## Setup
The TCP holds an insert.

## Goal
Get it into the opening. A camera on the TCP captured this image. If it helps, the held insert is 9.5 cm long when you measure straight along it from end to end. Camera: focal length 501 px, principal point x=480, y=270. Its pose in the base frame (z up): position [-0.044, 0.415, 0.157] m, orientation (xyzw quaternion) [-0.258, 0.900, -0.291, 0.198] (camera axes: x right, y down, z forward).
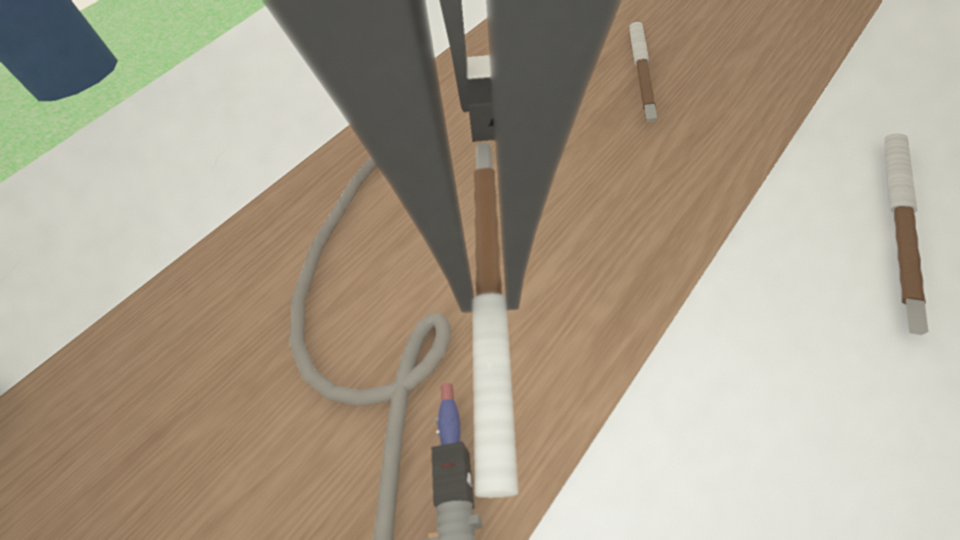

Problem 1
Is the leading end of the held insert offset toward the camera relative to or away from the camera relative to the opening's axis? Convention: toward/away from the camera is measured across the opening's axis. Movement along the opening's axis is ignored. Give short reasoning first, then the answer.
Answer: Tip at x=483, y=145, opening at x=498, y=122
Gap along the axis ≈ 2.3 mm
Pushed straight in, it lands at x=483, y=140
Its miss has a component of 16.9 px away from the camera
Scale that way ≈ 2.82 px/mm
Offset = 16.9 / 2.82 = 6.0 mm
So: away

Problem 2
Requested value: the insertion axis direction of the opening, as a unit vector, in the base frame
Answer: [0.60, -0.80, 0.06]

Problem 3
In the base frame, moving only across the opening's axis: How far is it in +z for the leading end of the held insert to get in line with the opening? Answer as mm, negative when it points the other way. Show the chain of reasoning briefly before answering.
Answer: Move right ≈ 4.7 mm, along [-0.79, -0.60, -0.15]
Move away from the camera ≈ -6.0 mm, along [0.15, 0.04, -0.99]
z: 4.7 × -0.15 + -6.0 × -0.99 = 5.2 mm
So: 5.2

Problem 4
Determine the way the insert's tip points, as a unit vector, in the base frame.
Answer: [0.60, -0.80, 0.06]

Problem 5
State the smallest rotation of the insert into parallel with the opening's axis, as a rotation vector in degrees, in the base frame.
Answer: [0, 0, 0]
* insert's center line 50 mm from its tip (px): x=488, y=287
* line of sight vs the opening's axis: 37°
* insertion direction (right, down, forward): [-0.02, -0.81, 0.59]
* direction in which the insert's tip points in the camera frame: [-0.02, -0.81, 0.59]
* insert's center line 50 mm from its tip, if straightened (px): x=488, y=287
